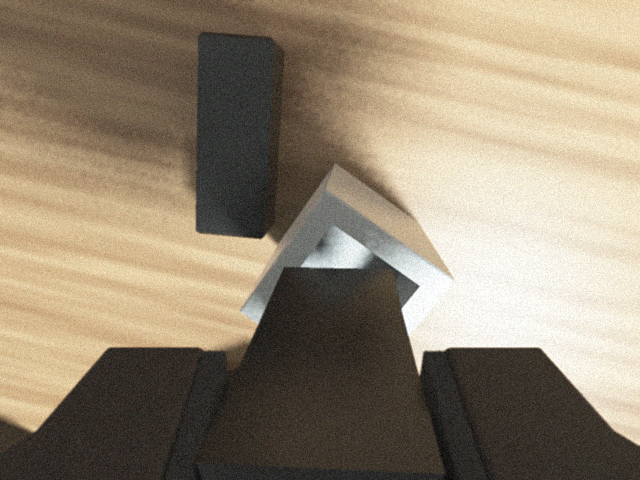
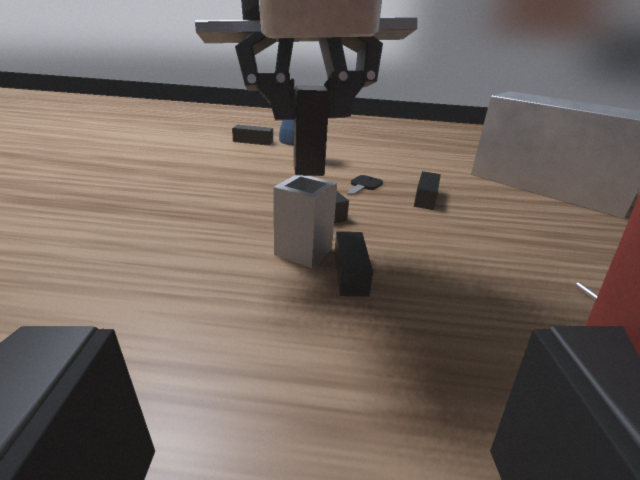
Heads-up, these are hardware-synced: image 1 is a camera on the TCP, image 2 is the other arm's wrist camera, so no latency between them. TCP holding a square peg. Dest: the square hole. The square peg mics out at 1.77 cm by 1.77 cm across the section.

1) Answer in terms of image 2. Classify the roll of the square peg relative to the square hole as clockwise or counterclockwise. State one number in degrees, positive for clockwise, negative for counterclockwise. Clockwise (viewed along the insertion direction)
-35

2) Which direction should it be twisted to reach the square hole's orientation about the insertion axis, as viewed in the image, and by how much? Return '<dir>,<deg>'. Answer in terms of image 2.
clockwise,35

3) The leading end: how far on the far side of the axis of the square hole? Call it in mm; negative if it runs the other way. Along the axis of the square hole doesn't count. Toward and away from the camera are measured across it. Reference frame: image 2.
0.2

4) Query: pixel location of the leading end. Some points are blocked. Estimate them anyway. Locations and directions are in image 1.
(336, 315)

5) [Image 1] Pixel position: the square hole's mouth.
(344, 296)

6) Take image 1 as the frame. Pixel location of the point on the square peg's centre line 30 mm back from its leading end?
(328, 423)

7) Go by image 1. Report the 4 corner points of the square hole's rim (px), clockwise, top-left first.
(332, 223), (420, 286), (356, 364), (271, 307)

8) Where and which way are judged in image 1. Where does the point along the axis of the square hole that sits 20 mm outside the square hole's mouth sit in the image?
(342, 345)

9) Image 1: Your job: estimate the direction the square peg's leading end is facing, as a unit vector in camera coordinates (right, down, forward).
[0.06, -0.25, 0.97]

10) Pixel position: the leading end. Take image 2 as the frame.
(308, 171)

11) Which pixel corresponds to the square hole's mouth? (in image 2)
(306, 184)

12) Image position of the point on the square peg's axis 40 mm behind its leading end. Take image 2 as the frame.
(311, 103)

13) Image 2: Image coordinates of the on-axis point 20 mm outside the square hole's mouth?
(307, 153)

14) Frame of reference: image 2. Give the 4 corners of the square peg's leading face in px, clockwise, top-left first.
(294, 166), (319, 166), (322, 175), (296, 175)

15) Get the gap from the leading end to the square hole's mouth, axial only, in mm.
8.8 mm

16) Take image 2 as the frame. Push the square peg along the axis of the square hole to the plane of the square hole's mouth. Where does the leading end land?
(308, 184)

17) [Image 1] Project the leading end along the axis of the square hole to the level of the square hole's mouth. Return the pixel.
(338, 297)
